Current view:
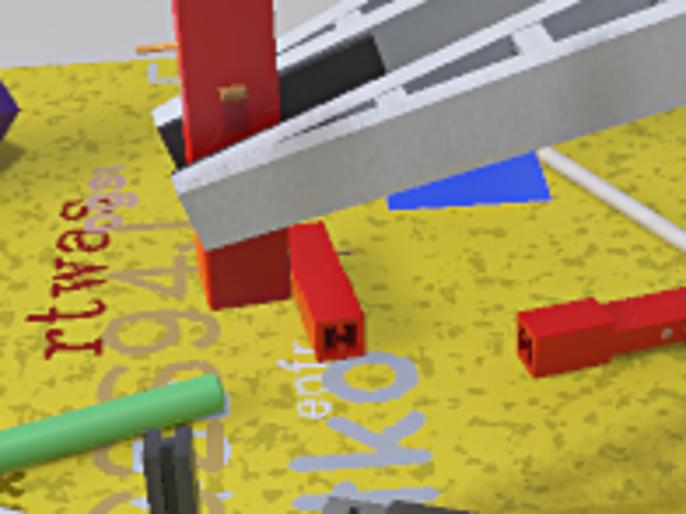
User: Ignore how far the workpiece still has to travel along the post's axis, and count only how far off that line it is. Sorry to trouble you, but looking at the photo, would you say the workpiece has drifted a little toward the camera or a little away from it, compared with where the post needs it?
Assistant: toward
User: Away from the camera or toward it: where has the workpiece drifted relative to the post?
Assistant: Toward it
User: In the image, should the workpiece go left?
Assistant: Yes
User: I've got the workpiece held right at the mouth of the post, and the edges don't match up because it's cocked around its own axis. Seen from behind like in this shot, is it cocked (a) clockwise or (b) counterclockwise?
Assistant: b
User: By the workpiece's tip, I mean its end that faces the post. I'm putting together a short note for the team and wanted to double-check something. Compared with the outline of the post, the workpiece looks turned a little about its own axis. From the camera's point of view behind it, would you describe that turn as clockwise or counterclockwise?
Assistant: Counterclockwise
